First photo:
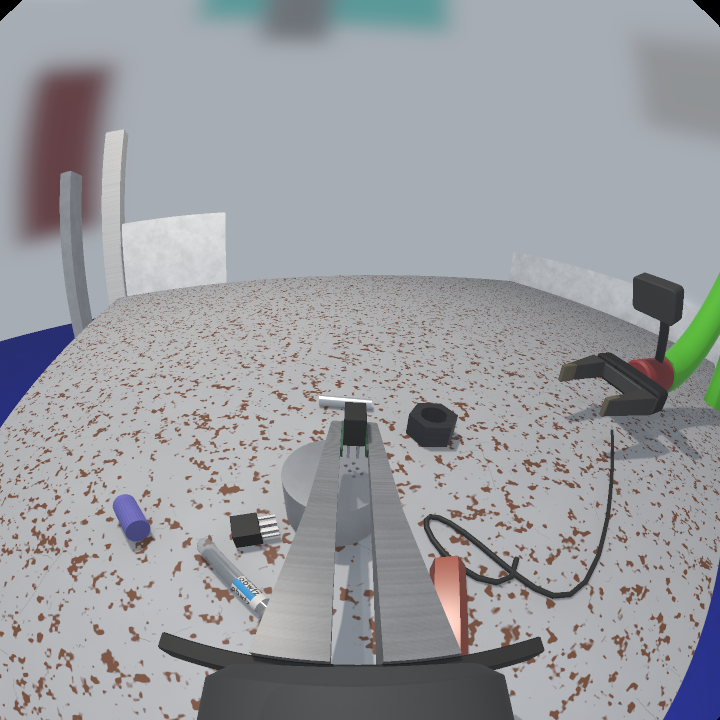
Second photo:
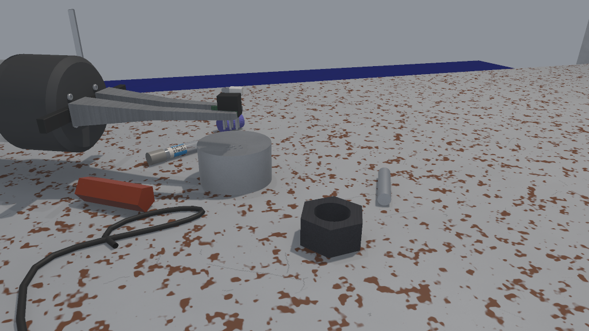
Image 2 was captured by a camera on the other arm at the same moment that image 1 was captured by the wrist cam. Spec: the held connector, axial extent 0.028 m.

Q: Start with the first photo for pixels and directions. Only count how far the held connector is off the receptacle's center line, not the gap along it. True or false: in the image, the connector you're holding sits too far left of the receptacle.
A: True

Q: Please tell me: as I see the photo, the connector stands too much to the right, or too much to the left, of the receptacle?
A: Too much to the left

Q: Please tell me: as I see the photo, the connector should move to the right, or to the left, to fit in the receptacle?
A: To the right

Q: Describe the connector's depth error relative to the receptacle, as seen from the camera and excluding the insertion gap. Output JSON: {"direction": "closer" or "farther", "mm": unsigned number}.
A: {"direction": "closer", "mm": 1.7}

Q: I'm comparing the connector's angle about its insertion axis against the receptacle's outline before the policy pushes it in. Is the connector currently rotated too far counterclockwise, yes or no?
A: No.
